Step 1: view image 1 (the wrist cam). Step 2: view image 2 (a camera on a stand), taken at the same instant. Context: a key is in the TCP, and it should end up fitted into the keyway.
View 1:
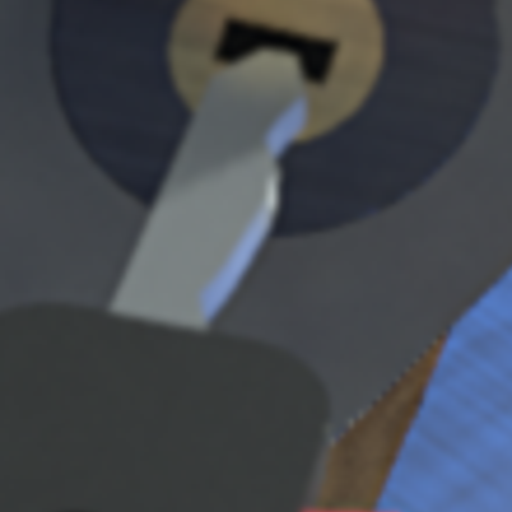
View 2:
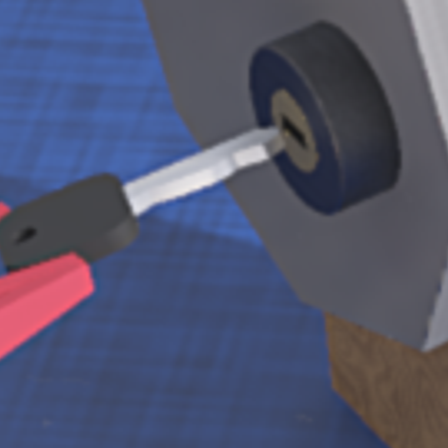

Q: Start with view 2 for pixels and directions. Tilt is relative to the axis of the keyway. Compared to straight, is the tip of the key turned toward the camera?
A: Yes
